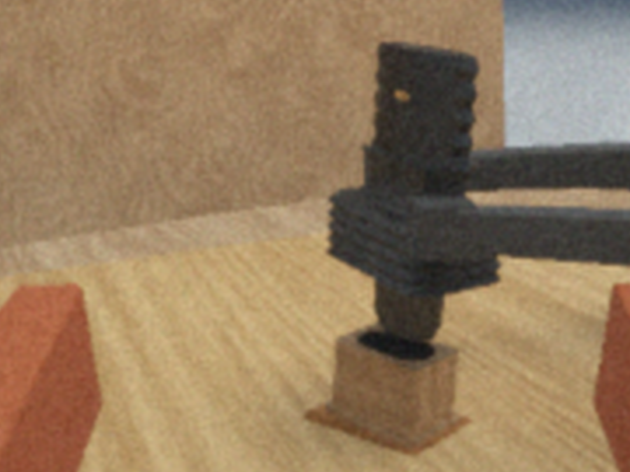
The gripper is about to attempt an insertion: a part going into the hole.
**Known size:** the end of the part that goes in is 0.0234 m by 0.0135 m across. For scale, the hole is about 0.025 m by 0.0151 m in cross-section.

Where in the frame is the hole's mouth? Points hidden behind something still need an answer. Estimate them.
(396, 344)
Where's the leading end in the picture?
(406, 328)
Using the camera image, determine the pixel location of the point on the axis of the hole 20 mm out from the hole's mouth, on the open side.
(399, 279)
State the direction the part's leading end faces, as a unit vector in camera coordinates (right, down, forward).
[-0.05, 0.93, 0.37]
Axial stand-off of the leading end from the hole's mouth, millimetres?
4.4 mm
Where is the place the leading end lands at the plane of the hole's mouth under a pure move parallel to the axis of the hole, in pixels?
(405, 342)
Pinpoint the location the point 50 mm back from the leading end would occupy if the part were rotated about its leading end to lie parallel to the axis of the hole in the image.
(415, 157)
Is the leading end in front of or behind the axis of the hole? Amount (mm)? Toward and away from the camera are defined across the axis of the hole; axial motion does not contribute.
Hard to tell from this view: probably between 2.0 mm in front and 9.0 mm behind. A closer look or another angle would help.
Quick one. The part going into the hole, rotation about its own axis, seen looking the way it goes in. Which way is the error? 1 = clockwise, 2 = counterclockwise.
1
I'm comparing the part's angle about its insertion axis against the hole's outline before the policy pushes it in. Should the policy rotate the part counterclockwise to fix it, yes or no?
Yes.
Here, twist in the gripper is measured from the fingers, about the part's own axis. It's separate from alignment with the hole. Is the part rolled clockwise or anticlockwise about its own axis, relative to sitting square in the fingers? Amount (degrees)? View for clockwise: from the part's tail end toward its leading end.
Anticlockwise, 26 degrees
